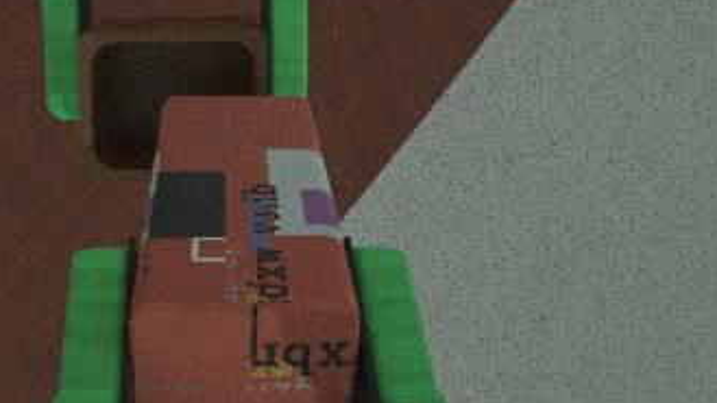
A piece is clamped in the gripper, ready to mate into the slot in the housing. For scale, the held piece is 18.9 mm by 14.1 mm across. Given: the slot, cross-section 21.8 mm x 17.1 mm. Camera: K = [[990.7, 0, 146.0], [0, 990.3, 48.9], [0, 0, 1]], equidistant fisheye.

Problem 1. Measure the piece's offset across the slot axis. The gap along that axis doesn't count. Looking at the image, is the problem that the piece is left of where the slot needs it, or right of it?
It's right of it.
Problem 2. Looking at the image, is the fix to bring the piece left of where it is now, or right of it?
The fix is to bring it left.
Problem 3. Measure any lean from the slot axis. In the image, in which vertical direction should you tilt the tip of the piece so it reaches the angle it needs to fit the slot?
Down
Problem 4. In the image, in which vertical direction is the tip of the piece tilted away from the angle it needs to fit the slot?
Up
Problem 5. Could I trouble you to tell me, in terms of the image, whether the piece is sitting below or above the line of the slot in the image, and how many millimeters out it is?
Below, 4.6 mm
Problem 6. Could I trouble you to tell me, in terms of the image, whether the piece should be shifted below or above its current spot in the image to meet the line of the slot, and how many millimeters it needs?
Above, 4.6 mm
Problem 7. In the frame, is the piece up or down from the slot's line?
It's down from the line in the frame.
